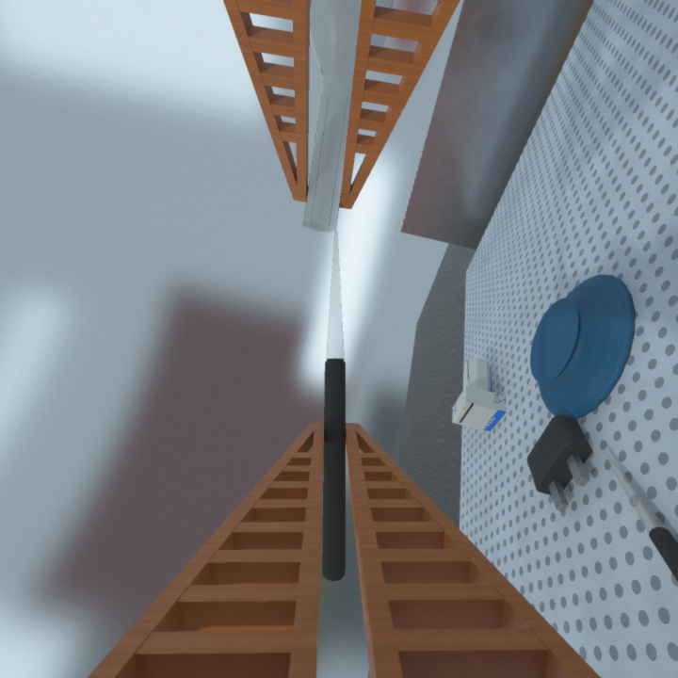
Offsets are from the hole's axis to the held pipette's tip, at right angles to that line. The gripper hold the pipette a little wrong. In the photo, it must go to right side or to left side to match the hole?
Left side

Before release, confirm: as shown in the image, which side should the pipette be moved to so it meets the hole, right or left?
Left

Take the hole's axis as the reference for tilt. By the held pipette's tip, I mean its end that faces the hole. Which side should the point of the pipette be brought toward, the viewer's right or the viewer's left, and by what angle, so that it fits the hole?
The viewer's right, 7°

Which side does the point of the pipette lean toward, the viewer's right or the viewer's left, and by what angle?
The viewer's left, 7°

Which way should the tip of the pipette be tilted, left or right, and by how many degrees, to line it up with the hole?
Right, 7 degrees

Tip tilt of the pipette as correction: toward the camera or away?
As correction, the tip should be tilted 14° toward the camera.

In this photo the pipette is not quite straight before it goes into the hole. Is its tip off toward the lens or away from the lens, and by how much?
Away from the lens, 14°
